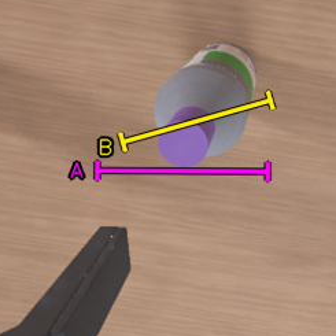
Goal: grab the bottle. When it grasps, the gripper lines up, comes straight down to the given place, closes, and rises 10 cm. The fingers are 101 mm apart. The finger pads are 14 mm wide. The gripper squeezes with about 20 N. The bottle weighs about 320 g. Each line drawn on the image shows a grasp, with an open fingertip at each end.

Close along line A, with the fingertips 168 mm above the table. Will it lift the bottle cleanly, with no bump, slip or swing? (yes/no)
no
